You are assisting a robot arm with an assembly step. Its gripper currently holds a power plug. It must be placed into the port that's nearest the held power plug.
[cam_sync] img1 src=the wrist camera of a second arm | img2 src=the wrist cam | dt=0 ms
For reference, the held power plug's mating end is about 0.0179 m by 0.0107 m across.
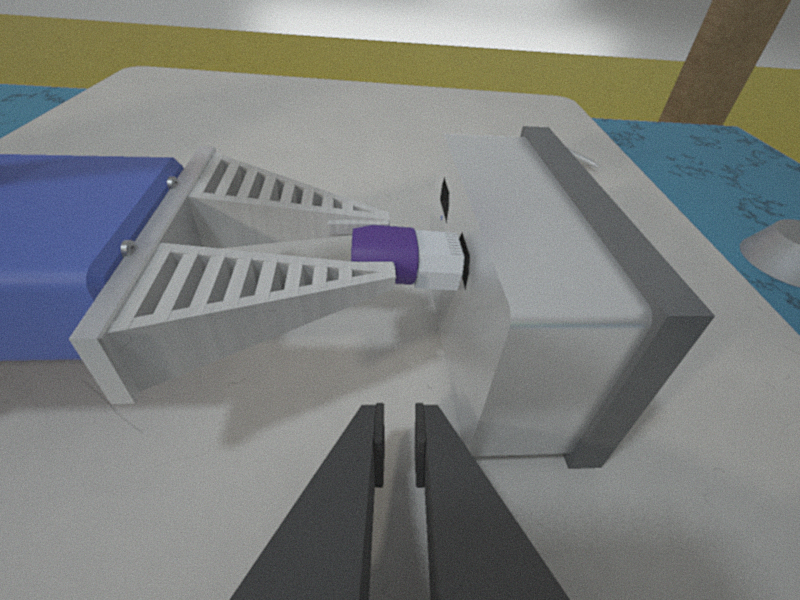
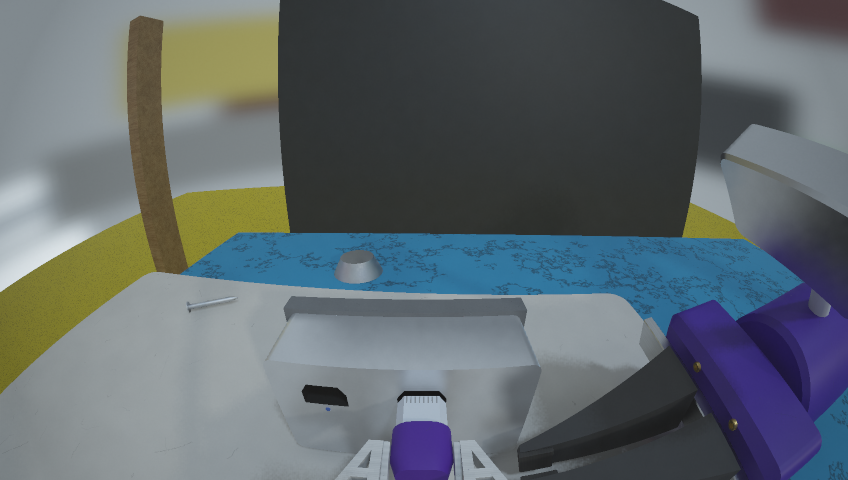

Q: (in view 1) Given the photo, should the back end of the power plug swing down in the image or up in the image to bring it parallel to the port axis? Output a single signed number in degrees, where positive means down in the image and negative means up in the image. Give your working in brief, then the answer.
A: Tip at [456, 258]
30 mm back along its center line: [360, 252]
If it were straight, that would be at [359, 257]
The difference has a component of 4.8 px up in the image
At about 3.32 px/mm, that's 4.8 / 3.32 = 1.4 mm
Its back end leans asin(1.4 / 30) = 3° that way, so its tip points down in the image
=> 3
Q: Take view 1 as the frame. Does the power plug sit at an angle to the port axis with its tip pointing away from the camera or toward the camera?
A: Away
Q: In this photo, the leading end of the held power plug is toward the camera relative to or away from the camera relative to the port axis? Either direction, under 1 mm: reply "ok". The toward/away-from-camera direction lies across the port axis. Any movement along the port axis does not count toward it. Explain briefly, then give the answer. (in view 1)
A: View 1: tip at [456, 258], port at [463, 258]
View 2: tip at [421, 405], port at [421, 400]
Let g be the gap along the axis, d the offset away from view 1's camera, and s the offset downward in view 1
s ≈ 0.2 mm
In view 1 it looks 1.9 mm out along the axis: 0.97 g + 0.24 d = 1.9
In view 2 it looks 0.0 mm across the axis (right is positive): -0.81 d + 0.59 s = 0.0
Solving: g = 1.9 mm, d = 0.1 mm
=> ok
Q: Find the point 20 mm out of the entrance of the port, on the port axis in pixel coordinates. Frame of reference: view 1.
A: [399, 257]
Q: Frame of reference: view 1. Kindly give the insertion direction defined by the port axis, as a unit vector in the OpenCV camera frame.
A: [1.00, 0.00, 0.10]
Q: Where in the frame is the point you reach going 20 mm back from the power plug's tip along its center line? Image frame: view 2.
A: [421, 447]
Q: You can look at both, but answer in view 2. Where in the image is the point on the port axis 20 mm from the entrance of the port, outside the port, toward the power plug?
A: [421, 443]
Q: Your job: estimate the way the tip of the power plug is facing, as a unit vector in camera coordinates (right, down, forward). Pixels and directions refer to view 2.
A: [0.00, -0.31, 0.95]
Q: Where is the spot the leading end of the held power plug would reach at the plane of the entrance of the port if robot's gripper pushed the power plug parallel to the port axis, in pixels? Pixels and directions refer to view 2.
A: [421, 401]
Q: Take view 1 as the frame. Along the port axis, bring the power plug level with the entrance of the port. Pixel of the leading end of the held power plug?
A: [462, 258]
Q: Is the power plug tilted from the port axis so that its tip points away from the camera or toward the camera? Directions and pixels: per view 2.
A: Away
